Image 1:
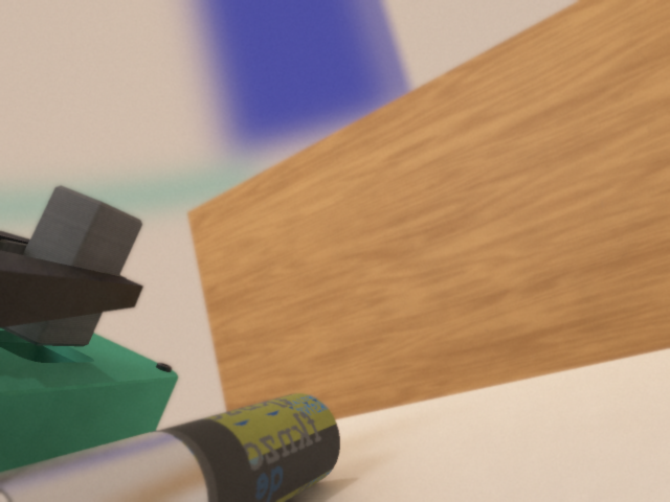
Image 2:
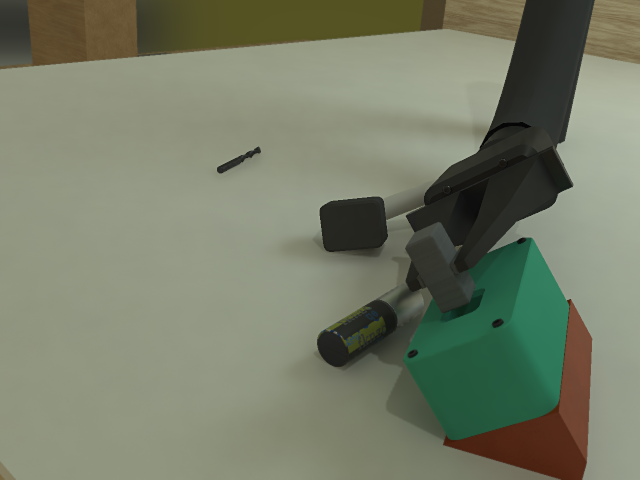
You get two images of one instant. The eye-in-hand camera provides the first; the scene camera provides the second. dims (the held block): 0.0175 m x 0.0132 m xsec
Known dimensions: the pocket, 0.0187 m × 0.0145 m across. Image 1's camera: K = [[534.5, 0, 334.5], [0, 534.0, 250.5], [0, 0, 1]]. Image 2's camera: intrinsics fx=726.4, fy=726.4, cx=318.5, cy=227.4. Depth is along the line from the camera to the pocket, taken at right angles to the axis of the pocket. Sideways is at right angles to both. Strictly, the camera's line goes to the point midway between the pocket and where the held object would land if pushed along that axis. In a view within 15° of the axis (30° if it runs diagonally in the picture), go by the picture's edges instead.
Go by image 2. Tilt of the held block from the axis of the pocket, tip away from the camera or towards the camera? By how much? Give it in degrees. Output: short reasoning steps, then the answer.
Tip at (459, 300)
30 mm back along its center line: (425, 239)
If it were straight, that would be at (425, 239)
The difference has a component of 0.0 px towards the camera
At about 0.54 px/mm, that's 0.0 / 0.54 = 0.0 mm
Its back end leans asin(0.0 / 30) = 0° that way
Answer: 0 degrees
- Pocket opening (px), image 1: (36, 346)
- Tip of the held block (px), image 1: (40, 336)
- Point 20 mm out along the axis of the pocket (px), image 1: (75, 263)
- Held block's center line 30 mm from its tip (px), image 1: (97, 214)
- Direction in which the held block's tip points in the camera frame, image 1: [-0.37, 0.92, -0.11]
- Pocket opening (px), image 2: (462, 305)
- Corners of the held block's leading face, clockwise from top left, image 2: (451, 297), (475, 287), (468, 304), (444, 313)
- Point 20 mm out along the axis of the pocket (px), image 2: (439, 265)
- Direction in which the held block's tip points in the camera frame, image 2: [0.50, 0.85, 0.14]
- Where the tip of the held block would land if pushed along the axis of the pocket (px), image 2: (462, 305)
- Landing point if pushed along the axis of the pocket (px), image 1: (36, 346)
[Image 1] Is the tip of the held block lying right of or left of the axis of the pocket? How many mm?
Left, 0.1 mm
